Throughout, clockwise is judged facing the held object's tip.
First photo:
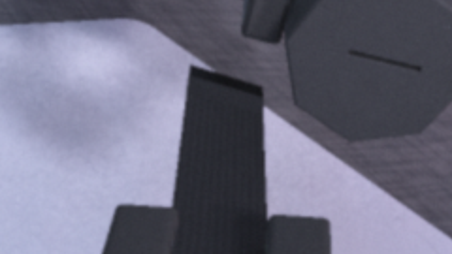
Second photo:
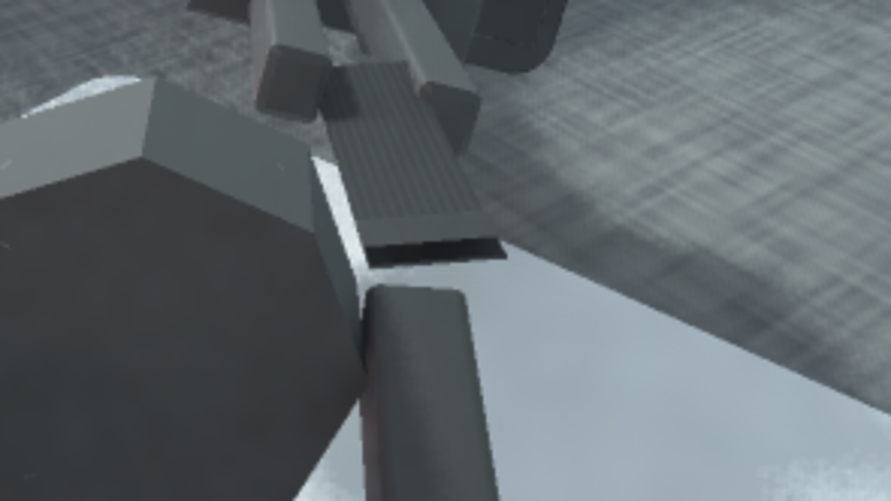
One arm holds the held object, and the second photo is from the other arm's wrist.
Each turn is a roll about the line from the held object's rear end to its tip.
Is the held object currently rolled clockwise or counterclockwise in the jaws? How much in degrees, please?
18 degrees counterclockwise

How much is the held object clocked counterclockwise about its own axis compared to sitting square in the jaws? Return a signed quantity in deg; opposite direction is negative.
18
